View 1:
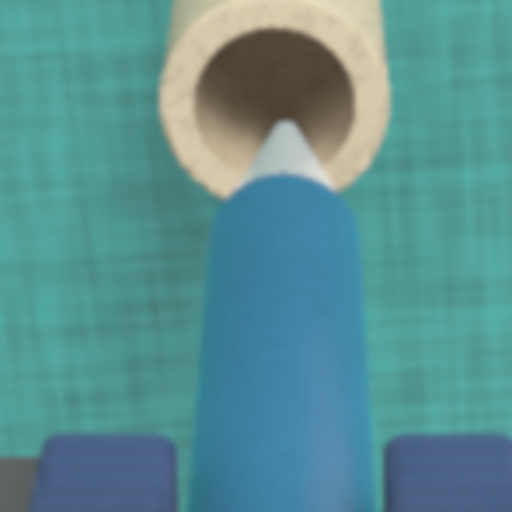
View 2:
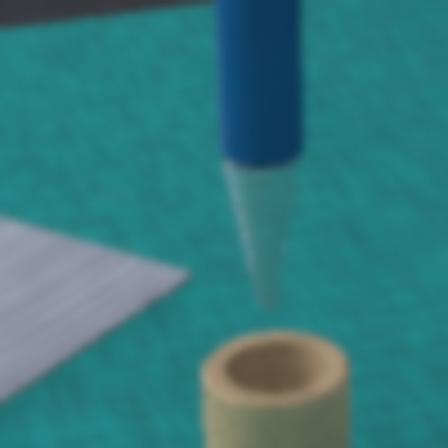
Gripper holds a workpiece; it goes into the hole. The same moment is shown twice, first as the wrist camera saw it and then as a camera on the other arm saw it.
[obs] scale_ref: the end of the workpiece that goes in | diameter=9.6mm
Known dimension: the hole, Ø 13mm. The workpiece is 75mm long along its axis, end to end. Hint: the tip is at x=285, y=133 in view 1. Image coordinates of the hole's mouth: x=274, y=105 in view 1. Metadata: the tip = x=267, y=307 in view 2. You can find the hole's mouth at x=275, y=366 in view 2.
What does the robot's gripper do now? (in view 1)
It's lined up and straight, so guide it straight in.
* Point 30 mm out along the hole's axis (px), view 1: x=271, y=257
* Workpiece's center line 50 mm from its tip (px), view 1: x=282, y=441
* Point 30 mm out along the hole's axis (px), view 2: x=269, y=143
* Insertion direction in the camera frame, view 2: [0.01, 0.96, 0.27]
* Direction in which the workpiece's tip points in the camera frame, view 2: [0.01, 0.96, 0.27]
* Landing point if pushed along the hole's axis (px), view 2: x=269, y=363
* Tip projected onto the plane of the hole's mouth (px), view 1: x=285, y=98
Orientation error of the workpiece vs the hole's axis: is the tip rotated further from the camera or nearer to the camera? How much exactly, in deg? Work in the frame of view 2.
0.0°
